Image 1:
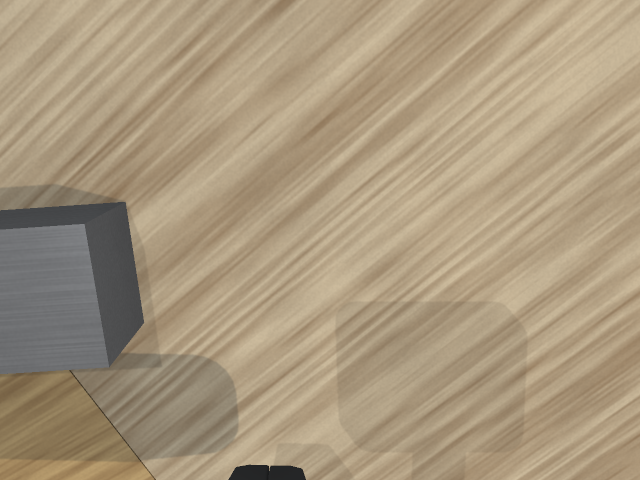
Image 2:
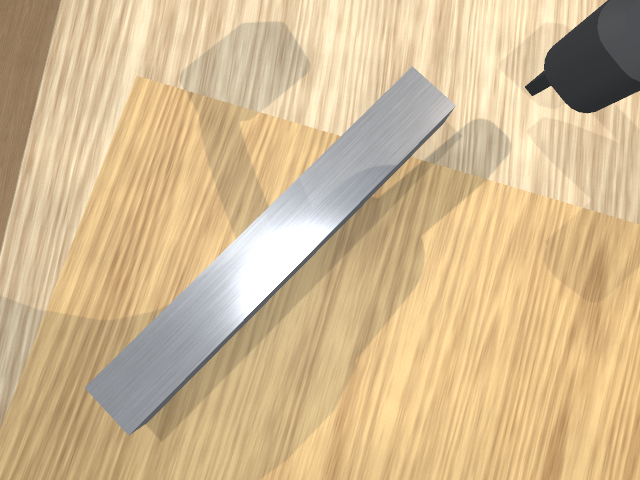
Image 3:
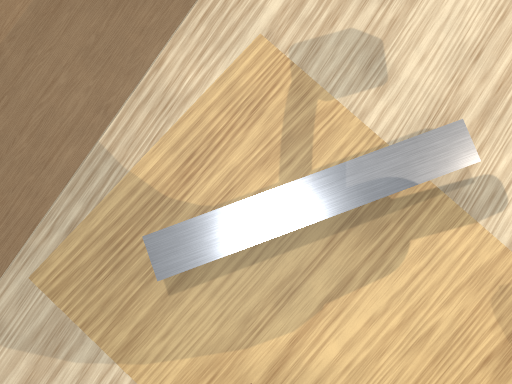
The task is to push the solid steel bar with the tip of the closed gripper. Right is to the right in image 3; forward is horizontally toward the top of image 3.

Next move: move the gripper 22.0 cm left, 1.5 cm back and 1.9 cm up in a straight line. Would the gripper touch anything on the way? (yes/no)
no
